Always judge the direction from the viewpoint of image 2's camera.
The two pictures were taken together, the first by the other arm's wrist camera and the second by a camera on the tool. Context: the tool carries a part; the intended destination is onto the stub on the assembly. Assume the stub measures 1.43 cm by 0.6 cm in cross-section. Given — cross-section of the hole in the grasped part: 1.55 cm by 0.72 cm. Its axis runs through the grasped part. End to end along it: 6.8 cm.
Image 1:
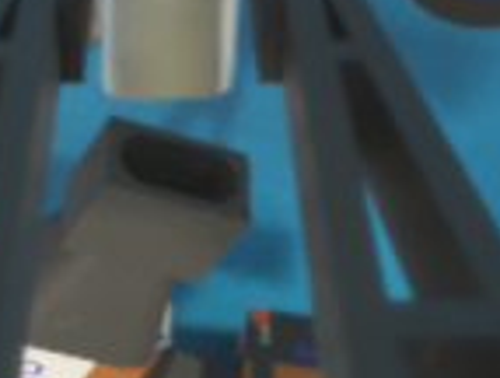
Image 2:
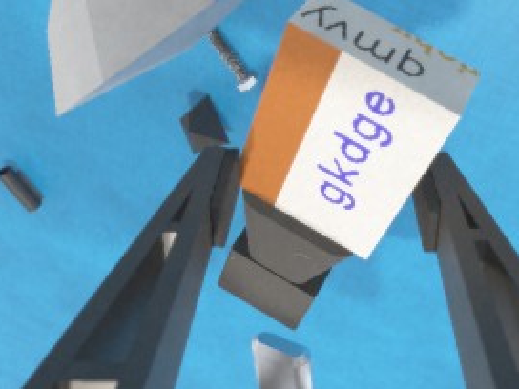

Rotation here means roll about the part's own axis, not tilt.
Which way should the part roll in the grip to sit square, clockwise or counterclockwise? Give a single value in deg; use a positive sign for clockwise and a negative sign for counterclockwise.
-23
